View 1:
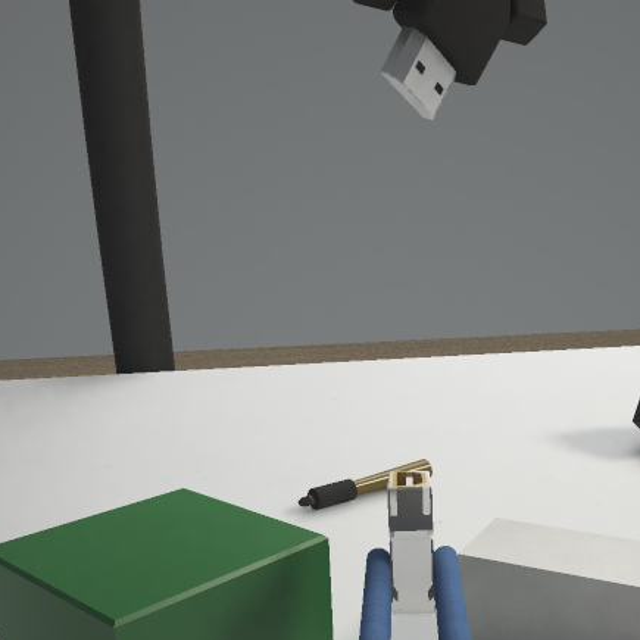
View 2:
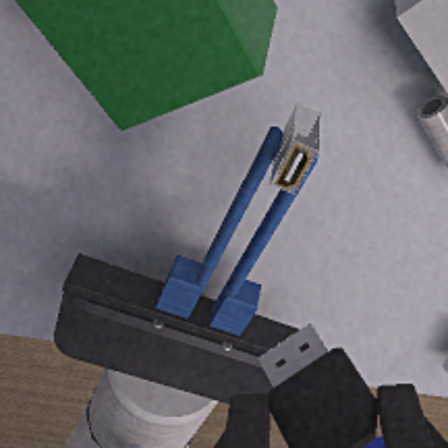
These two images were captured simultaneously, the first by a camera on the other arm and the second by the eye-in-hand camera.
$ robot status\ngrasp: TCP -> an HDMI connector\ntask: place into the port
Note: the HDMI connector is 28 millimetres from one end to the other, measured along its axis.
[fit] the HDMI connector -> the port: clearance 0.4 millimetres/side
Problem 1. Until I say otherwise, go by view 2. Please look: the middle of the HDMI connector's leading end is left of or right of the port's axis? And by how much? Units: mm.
2.0 mm right
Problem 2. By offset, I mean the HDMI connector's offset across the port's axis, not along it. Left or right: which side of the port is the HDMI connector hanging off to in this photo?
right
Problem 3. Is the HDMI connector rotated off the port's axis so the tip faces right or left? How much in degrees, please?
30 degrees left
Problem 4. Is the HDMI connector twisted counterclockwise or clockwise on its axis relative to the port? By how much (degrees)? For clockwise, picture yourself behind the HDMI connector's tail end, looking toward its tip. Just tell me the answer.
42 degrees clockwise
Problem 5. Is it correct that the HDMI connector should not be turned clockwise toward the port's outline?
Yes
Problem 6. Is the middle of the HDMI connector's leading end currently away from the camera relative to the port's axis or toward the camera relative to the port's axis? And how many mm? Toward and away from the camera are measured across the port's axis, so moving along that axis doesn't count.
1.8 mm away
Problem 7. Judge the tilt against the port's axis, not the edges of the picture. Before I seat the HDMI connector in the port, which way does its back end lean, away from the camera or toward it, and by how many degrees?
Away from the camera, by 9 degrees.
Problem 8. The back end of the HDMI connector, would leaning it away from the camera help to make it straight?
No
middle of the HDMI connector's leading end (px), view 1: (410, 98)
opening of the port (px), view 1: (409, 478)
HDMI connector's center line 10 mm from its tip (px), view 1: (437, 46)
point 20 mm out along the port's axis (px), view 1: (406, 381)
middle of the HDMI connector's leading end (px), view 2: (287, 343)
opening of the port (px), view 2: (293, 168)
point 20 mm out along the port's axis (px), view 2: (290, 204)
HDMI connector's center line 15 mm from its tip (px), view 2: (319, 398)
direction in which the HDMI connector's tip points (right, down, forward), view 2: [-0.48, -0.70, 0.54]
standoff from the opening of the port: 71.6 mm
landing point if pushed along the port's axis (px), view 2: (299, 174)
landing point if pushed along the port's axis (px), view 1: (421, 479)
